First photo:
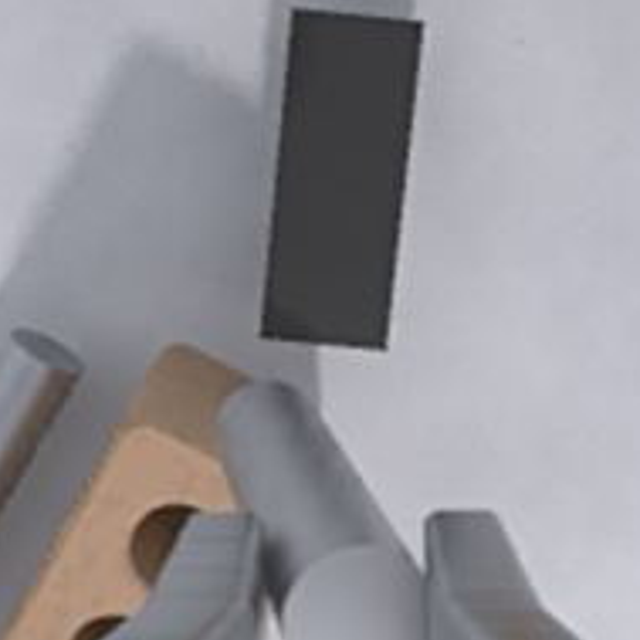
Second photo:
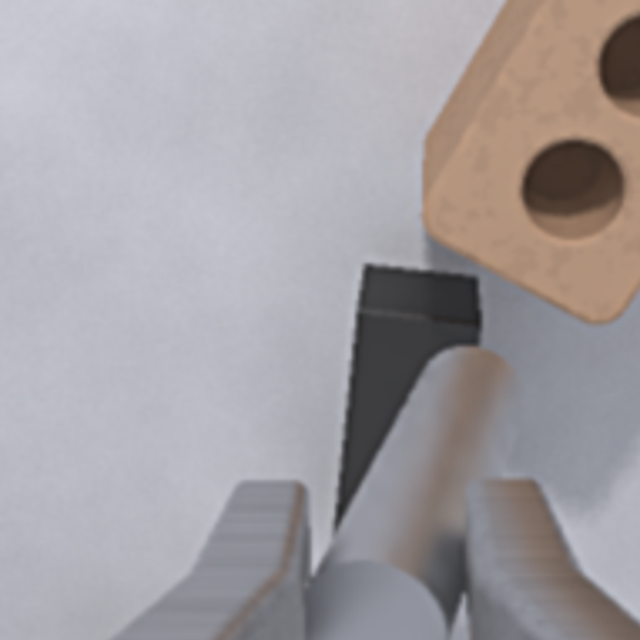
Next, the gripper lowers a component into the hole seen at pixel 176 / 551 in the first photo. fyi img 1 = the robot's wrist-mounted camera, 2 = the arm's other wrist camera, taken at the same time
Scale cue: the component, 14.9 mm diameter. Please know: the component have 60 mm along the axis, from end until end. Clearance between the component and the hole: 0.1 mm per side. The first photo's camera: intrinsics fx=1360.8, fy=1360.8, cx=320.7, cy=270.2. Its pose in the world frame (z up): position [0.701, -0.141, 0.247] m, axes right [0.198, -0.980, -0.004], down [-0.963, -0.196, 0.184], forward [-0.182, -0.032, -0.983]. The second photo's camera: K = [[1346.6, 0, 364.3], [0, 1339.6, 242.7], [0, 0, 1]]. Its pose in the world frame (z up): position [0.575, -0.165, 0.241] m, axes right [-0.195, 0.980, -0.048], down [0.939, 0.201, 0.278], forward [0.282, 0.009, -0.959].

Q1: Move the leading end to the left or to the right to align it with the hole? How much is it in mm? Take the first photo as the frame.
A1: Left, 9.1 mm

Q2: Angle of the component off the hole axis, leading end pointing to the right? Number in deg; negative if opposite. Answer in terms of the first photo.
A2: -11

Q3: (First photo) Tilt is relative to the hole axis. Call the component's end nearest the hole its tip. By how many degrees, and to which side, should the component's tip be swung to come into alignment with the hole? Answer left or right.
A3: 11 degrees, right

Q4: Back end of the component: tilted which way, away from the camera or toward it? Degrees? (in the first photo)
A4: Toward the camera, 2°

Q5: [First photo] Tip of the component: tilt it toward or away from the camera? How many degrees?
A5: Toward, 2°

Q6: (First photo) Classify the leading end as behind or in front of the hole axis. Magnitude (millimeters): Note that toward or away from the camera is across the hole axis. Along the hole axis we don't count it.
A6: In front, 27.5 mm

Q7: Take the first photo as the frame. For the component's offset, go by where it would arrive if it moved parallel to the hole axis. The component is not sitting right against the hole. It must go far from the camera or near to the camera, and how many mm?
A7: Far from the camera, by 27.5 mm.
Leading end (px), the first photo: [267, 433]
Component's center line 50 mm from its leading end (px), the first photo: [339, 578]
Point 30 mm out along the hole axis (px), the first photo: [152, 639]
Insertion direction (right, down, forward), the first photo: [0.00, -0.18, 0.98]
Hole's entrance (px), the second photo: [573, 191]
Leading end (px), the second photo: [471, 396]
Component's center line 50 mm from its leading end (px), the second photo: [393, 578]
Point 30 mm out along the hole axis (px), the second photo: [598, 249]
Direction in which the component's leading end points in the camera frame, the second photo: [0.24, -0.27, 0.93]
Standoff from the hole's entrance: 18.6 mm
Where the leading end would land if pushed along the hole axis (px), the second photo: [467, 349]
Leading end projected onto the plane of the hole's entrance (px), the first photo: [272, 395]
